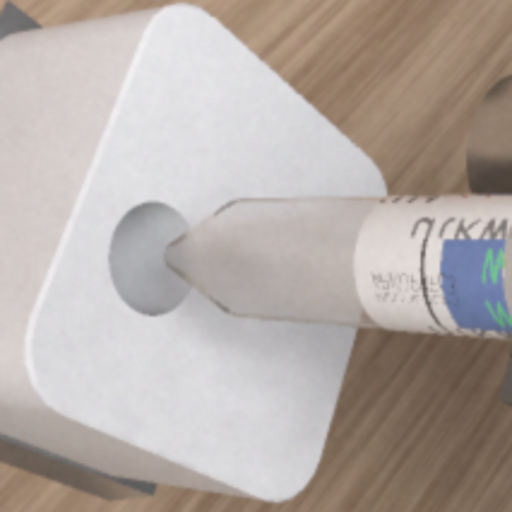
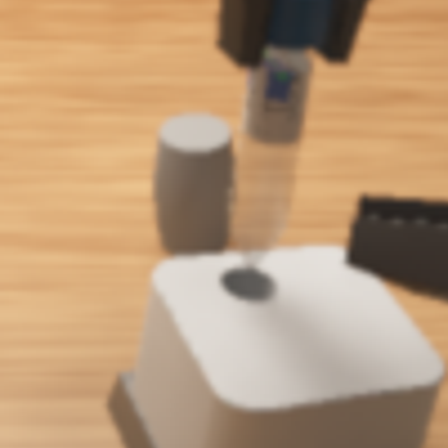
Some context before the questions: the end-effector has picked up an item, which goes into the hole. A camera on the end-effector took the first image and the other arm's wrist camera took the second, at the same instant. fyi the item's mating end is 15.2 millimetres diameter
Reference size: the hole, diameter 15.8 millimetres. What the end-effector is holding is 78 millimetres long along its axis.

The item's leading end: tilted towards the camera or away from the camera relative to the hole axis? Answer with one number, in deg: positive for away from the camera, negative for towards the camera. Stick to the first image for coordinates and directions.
3
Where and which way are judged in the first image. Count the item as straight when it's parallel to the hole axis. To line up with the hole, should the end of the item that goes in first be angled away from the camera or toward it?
toward
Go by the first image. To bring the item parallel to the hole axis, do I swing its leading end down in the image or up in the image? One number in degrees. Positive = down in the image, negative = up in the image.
1
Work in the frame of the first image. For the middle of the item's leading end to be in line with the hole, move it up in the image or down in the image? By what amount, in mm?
0 mm
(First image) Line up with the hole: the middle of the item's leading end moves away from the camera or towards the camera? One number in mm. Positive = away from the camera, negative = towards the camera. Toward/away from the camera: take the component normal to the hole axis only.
1
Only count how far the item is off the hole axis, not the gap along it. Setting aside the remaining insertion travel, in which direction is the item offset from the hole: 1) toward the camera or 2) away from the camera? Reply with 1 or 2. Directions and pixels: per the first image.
1
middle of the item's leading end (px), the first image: (174, 255)
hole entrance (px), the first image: (155, 258)
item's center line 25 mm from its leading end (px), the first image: (311, 260)
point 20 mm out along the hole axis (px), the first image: (262, 258)
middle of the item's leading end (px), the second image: (250, 264)
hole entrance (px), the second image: (249, 284)
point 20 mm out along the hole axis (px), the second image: (263, 218)
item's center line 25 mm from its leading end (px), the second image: (263, 179)
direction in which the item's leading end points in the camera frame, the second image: [-0.15, 0.91, 0.38]
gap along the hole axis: 5 mm
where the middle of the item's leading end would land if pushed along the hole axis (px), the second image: (247, 281)
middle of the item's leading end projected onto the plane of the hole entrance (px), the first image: (148, 255)
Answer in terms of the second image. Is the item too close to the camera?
No.
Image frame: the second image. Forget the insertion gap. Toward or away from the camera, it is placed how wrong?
Too far away from the camera
